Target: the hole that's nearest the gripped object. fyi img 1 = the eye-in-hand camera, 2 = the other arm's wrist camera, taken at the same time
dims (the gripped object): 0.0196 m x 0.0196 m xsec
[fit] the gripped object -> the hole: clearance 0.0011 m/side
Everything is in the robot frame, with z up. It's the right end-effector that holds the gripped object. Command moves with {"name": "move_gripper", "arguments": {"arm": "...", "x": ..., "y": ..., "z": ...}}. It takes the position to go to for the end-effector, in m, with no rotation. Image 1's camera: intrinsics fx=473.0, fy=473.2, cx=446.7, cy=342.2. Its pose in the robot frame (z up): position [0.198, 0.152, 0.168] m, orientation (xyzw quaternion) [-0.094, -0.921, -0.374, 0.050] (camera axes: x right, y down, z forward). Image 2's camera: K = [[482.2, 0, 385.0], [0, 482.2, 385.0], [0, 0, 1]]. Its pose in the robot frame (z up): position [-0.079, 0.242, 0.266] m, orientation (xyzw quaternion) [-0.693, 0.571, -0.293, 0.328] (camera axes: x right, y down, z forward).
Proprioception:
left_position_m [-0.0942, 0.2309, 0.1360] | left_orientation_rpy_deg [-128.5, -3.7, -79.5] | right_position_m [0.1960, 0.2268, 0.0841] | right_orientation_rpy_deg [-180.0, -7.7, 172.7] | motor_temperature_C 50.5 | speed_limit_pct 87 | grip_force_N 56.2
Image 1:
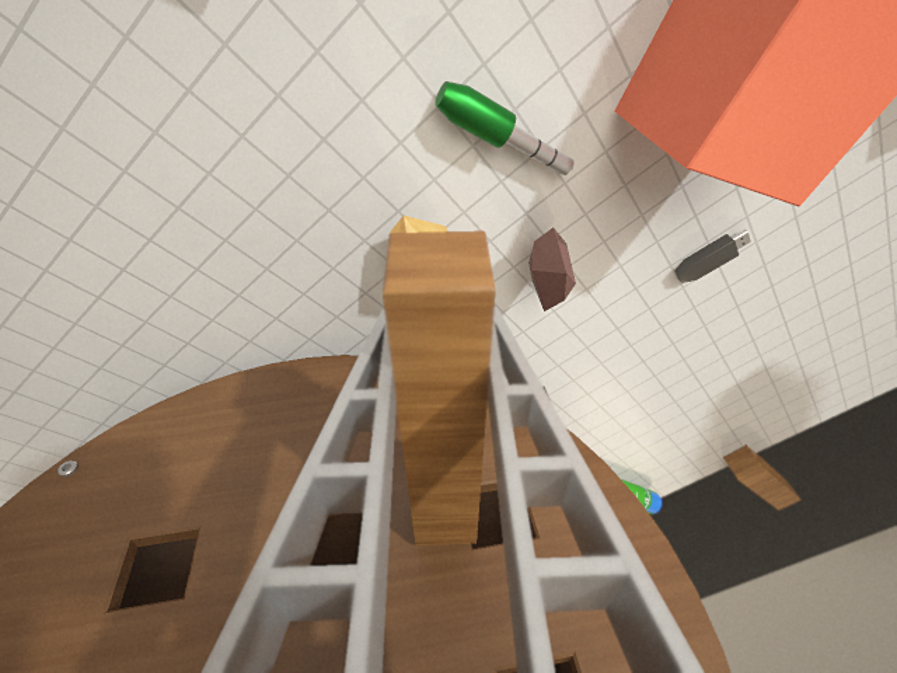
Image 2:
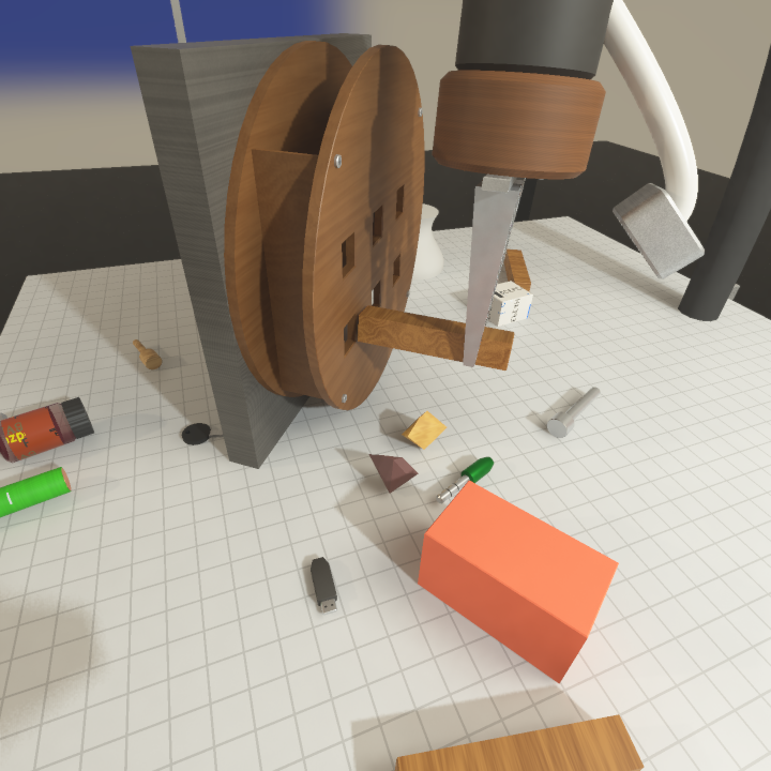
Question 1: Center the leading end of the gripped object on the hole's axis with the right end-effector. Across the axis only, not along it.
{"name": "move_gripper", "arguments": {"arm": "right", "x": 0.1782, "y": 0.2291, "z": 0.0842}}
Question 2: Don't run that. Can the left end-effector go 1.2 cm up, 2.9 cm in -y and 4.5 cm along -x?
{"name": "move_gripper", "arguments": {"arm": "left", "x": -0.1392, "y": 0.2019, "z": 0.1480}}
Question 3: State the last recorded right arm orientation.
[-180.0, -7.7, 172.7]
